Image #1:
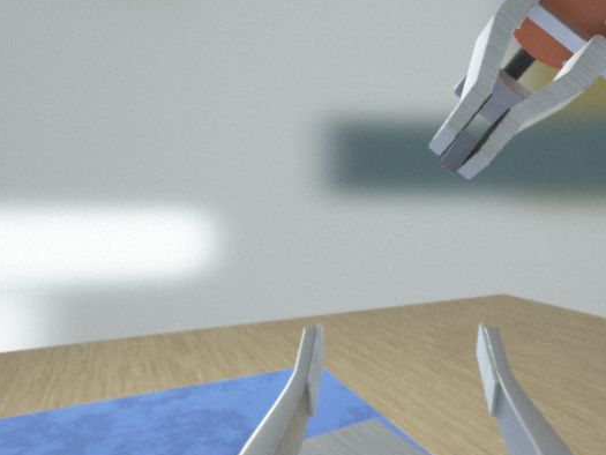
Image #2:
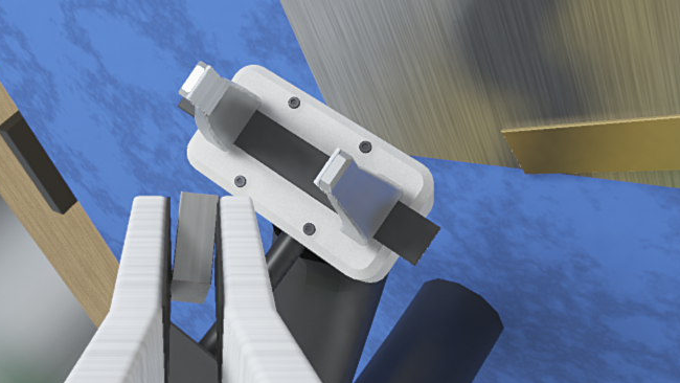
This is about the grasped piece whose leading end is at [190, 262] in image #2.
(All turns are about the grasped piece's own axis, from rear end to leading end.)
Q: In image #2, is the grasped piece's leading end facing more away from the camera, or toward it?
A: away
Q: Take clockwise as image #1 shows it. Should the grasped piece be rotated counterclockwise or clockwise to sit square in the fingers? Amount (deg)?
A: clockwise, 5 degrees
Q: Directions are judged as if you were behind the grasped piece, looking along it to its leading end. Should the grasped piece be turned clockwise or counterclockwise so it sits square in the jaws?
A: counterclockwise
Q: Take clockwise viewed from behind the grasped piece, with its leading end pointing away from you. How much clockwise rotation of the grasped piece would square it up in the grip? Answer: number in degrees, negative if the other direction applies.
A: -5
